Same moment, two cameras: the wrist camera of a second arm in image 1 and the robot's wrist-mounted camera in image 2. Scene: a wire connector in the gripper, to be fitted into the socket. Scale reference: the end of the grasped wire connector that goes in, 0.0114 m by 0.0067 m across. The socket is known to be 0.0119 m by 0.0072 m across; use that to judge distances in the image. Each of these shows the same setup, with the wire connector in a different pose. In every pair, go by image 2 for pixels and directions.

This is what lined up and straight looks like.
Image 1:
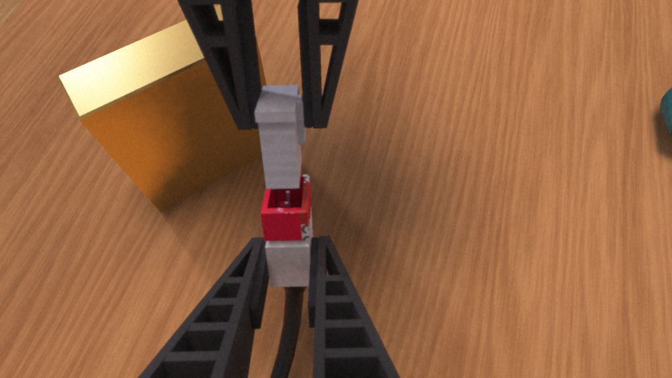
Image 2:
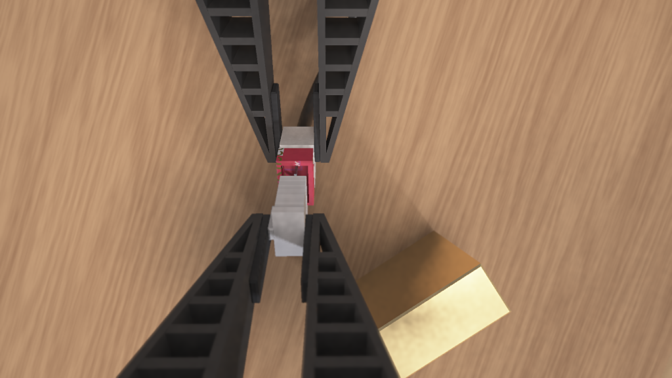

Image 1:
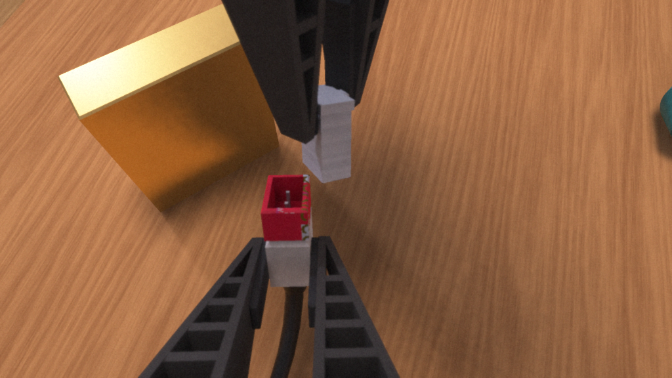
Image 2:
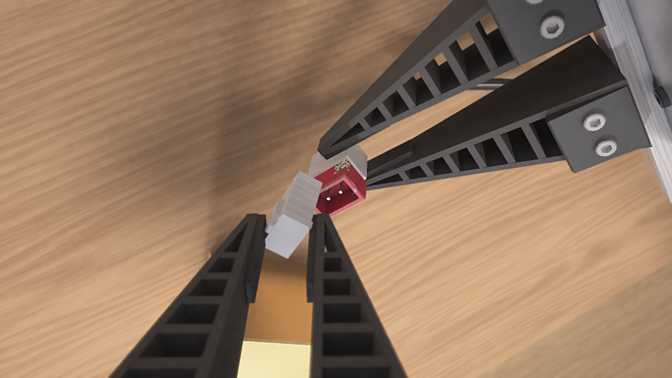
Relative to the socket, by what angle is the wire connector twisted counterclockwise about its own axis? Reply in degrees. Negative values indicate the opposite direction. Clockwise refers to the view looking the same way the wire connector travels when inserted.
+24.1

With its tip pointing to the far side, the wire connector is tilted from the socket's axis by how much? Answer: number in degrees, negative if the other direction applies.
-3.8

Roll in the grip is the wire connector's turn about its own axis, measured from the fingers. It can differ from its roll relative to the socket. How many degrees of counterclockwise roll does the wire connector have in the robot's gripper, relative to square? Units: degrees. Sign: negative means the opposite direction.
-28.5

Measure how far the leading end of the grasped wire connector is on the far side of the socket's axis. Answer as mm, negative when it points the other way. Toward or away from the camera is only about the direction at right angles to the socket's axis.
-3.3
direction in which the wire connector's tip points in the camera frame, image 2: [0.16, -0.63, 0.76]
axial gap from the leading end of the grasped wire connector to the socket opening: 2.9 mm

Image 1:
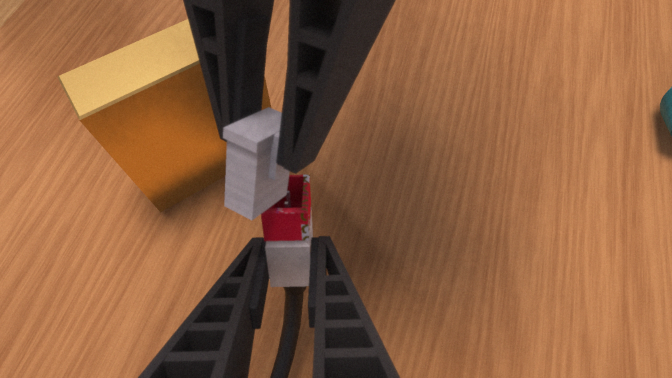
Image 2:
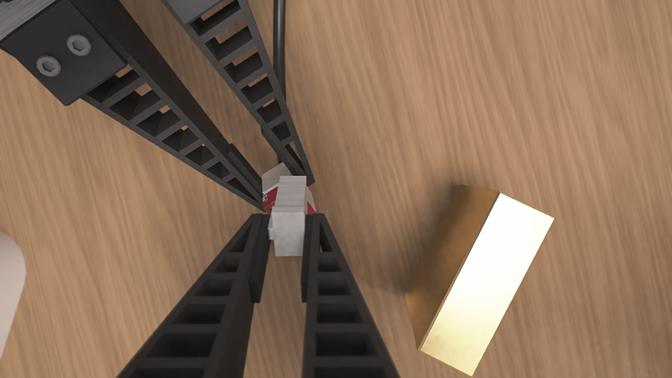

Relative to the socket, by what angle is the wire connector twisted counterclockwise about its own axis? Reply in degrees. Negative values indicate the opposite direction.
-30.3

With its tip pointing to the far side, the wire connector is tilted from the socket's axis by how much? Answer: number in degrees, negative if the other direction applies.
-5.0

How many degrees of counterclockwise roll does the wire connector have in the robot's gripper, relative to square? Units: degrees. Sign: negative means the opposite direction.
0.0

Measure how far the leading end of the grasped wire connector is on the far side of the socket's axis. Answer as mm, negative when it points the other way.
-9.1
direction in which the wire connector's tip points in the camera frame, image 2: [-0.01, -0.54, 0.84]
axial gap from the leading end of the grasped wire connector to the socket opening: 3.0 mm

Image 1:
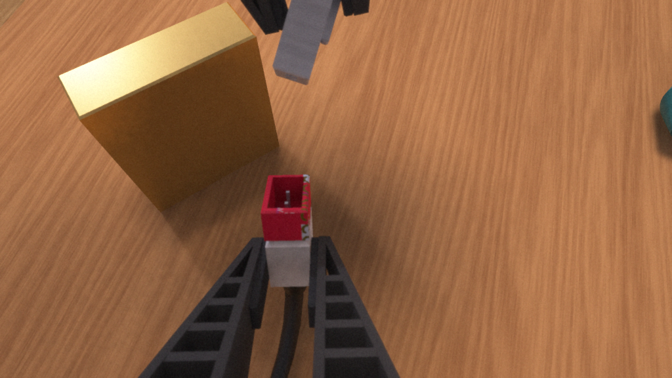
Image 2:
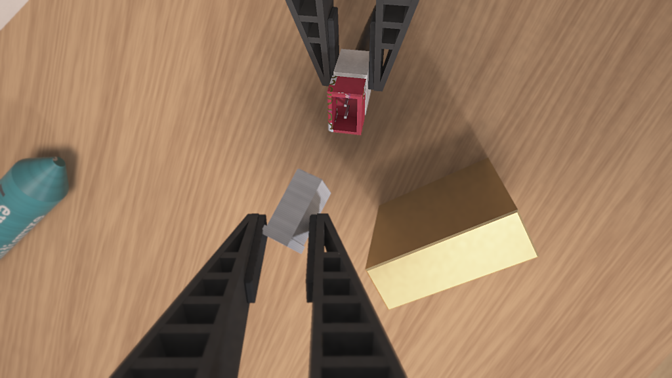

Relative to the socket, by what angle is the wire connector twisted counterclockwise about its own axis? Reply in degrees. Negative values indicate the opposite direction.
0.0

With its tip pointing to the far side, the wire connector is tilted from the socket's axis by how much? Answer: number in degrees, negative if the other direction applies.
-30.8

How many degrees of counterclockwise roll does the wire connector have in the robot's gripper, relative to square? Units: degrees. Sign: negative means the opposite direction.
+12.0

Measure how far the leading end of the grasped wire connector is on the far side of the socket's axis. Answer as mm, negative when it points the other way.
+0.8
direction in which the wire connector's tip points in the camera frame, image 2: [0.45, -0.87, 0.17]
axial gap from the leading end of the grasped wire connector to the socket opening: 25.7 mm

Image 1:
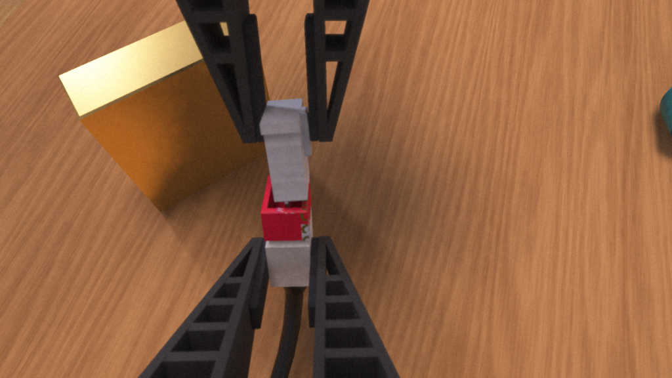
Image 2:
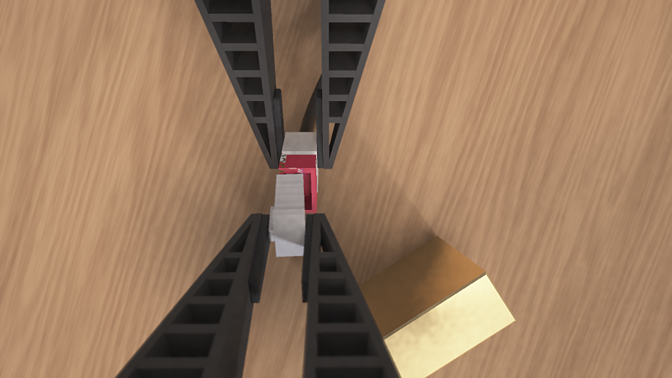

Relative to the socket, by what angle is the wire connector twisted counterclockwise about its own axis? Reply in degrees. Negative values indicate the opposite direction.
0.0

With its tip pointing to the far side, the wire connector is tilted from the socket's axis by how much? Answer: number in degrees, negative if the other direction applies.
-3.4

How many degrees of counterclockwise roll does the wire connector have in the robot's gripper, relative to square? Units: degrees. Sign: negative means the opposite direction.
-0.1

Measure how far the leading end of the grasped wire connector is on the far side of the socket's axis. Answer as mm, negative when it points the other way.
-1.2
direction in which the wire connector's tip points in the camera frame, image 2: [-0.07, -0.59, 0.80]
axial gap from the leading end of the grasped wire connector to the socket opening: 2.0 mm
